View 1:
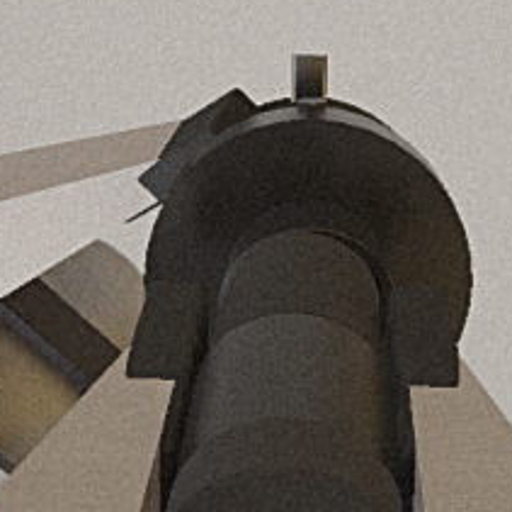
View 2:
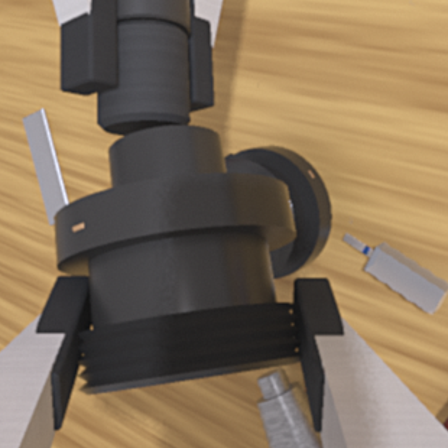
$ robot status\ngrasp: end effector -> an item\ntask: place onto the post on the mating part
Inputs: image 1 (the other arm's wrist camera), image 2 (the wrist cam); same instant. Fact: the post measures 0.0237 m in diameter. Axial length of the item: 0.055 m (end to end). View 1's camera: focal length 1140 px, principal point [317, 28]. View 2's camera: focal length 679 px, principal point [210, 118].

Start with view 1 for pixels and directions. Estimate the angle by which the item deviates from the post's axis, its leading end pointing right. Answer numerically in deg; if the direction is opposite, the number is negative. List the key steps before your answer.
Leading end at [310, 316]
50 mm back along its center line: [306, 224]
If it were straight, that would be at [315, 184]
The difference has a component of 7.2 px left
At about 5.05 px/mm, that's 7.2 / 5.05 = 1.4 mm
Its rear end leans asin(1.4 / 50) = 2° that way, so its leading end points right
=> +2

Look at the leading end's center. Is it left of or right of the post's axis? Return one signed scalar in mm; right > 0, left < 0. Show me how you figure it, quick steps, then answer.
Leading end at [310, 316], post at [299, 299]
Gap along the axis ≈ 4.9 mm
Pushed straight on, it lands at [309, 333]
Its miss has a component of 11.6 px right
Scale that way ≈ 6.65 px/mm
Offset = 11.6 / 6.65 = 1.7 mm
=> +1.7

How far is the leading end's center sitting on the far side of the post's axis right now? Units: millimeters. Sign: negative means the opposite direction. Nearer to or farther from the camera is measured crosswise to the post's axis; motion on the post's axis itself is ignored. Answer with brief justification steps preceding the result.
View 1: leading end at [310, 316], post at [299, 299]
View 2: leading end at [164, 145], post at [144, 128]
Let g be the gap along the axis, d the offset away from view 1's camera, and s the offset to the right in view 1
s ≈ 1.7 mm
In view 1 it looks -2.5 mm out along the axis: 0.49 g - 0.87 d + 0.01 s = -2.5
In view 2 it looks 4.1 mm out along the axis: 0.98 g - 0.16 d + 0.13 s = 4.1
Solving: g = 4.9 mm, d = 5.6 mm
=> +5.6

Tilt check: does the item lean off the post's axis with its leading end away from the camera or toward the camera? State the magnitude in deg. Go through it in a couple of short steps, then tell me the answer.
Leading end at [310, 316]
50 mm back along its center line: [306, 224]
If it were straight, that would be at [315, 184]
The difference has a component of 38.4 px away from the camera
At about 4.65 px/mm, that's 38.4 / 4.65 = 8.3 mm
Its rear end leans asin(8.3 / 50) = 10° that way, so its leading end points toward the camera
=> toward, 10 degrees

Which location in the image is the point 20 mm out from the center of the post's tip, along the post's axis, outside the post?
[303, 238]

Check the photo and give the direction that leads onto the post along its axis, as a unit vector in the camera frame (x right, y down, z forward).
[-0.02, 0.28, -0.96]

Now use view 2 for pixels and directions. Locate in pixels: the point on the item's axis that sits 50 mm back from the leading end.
[191, 356]

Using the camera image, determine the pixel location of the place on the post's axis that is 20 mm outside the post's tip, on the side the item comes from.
[146, 208]

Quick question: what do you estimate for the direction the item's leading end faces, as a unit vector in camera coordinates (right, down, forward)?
[-0.14, -0.93, 0.35]

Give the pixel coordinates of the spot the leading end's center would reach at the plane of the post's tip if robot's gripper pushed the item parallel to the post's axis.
[164, 125]
